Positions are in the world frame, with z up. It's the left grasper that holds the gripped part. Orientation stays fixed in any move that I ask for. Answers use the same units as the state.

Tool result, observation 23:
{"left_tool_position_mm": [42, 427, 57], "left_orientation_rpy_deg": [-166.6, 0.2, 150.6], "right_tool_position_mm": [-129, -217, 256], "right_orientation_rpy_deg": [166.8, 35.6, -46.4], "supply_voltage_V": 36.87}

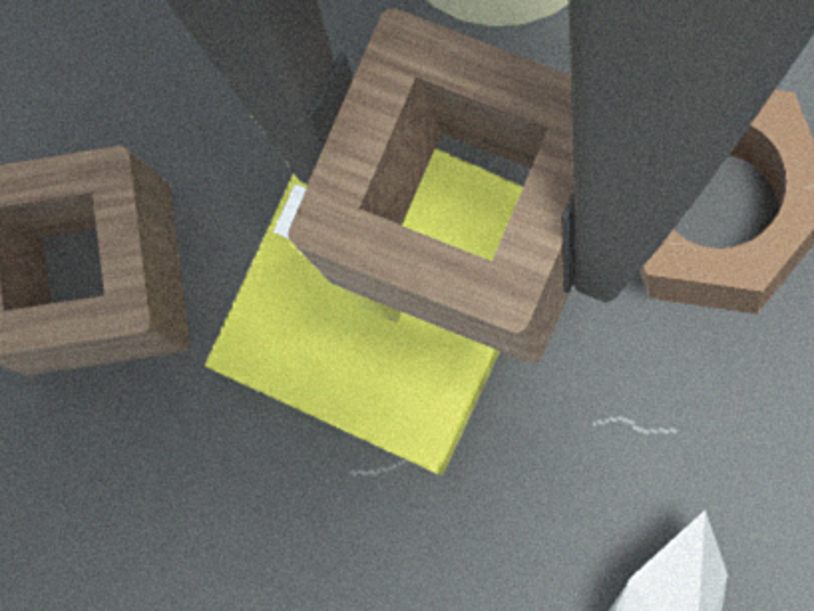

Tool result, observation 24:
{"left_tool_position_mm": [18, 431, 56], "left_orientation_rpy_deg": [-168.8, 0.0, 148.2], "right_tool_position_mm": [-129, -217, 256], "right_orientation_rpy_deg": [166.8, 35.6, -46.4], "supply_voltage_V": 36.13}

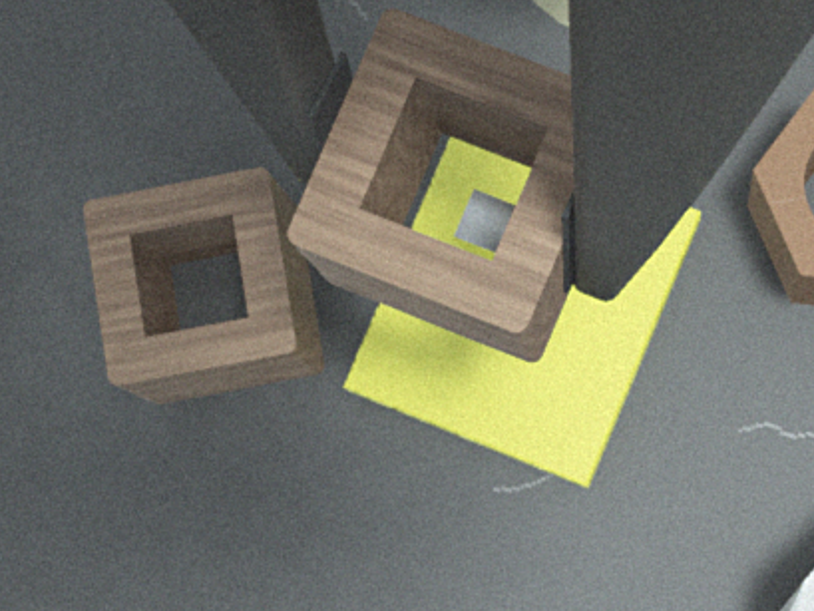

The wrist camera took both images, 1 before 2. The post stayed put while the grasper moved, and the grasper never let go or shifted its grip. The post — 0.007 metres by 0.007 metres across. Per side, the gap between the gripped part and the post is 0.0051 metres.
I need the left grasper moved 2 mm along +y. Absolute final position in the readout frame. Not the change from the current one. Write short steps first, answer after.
Now at [18, 431, 56]
Move by [0, 2, 0]
x: 18 + 0 = 18
y: 431 + 2 = 433
z: 56 + 0 = 56
Answer: [18, 433, 56]

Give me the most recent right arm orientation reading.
[166.8, 35.6, -46.4]

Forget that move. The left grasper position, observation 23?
[42, 427, 57]
